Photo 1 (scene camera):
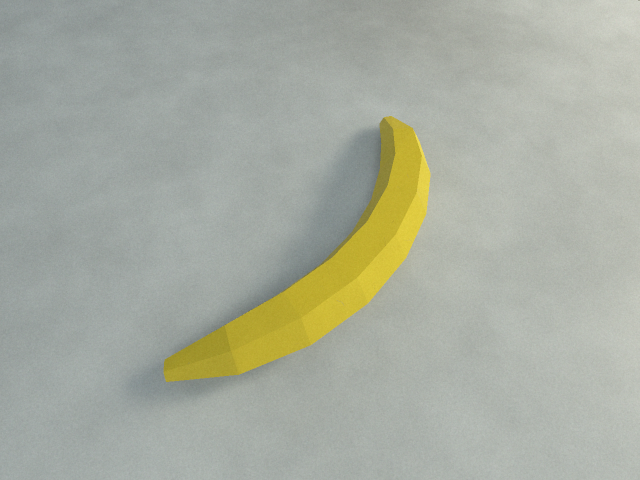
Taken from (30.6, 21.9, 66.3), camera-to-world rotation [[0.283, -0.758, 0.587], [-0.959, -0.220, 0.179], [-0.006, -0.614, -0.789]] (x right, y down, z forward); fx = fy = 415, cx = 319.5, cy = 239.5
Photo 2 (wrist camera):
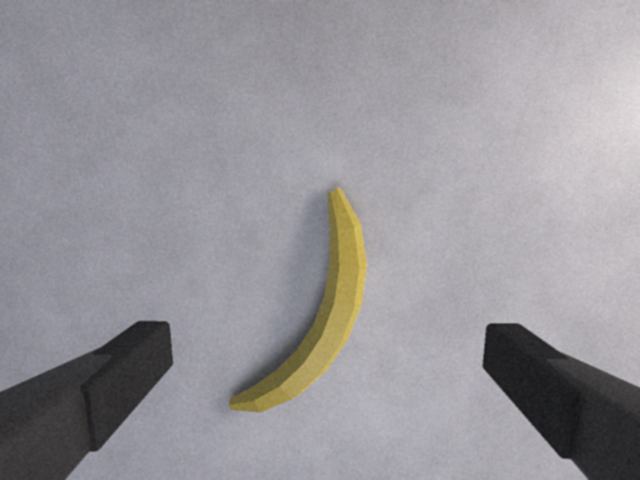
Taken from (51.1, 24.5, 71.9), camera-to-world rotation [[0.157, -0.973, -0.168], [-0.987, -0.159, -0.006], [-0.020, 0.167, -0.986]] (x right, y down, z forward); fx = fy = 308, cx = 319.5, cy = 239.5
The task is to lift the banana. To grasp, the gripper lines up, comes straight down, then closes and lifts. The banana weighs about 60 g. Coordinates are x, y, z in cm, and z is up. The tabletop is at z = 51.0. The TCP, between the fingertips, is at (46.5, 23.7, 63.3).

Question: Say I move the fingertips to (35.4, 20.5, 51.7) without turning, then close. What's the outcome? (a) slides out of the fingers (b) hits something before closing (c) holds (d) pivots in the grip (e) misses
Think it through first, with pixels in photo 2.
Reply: Open fingertips: (282, 410) and (409, 412)
Their height above the table: 0.7 cm
Way in: a finger hits the banana at (267, 409).
Answer: b
